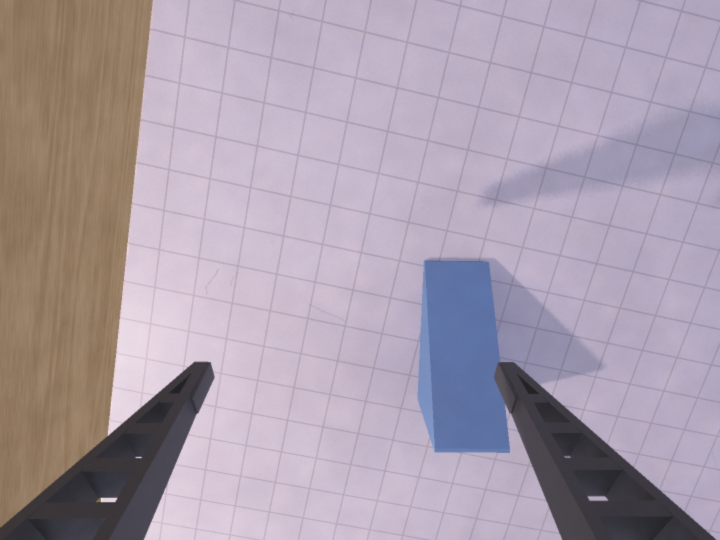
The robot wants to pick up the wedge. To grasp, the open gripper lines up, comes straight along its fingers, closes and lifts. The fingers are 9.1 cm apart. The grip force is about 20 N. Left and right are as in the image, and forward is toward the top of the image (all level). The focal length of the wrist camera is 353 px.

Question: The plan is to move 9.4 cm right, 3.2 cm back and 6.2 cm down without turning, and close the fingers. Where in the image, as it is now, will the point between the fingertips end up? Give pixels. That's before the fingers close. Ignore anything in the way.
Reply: [537, 372]

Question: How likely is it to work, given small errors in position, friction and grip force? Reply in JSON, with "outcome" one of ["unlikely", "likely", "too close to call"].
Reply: {"outcome": "unlikely"}

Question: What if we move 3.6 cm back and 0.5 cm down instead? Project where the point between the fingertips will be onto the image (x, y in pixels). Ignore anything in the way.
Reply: [355, 458]
